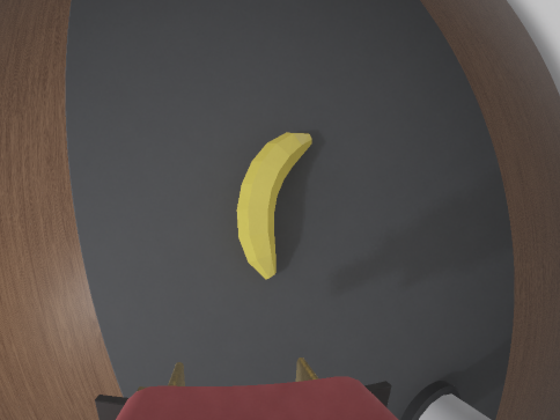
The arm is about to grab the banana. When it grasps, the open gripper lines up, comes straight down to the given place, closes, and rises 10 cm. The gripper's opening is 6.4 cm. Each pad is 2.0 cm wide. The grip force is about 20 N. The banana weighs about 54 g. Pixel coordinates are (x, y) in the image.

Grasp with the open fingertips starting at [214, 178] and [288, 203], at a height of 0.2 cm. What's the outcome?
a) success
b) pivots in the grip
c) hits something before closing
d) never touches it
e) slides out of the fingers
a
